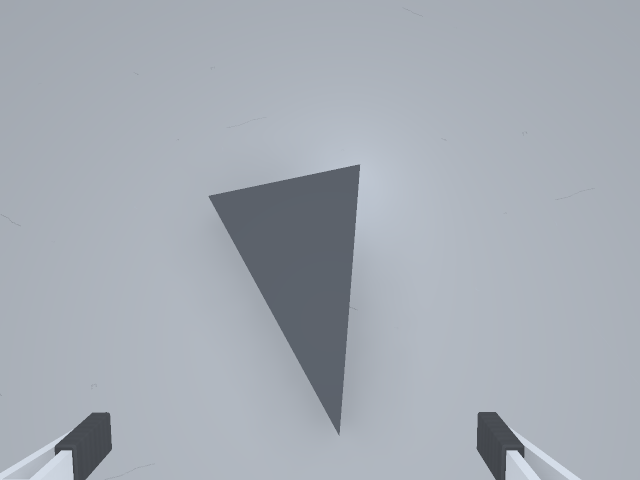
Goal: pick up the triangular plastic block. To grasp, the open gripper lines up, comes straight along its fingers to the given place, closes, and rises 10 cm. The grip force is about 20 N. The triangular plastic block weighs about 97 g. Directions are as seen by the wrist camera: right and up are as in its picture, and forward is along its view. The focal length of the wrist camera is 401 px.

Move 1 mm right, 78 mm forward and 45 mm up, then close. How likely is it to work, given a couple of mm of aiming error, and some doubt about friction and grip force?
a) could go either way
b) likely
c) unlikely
c
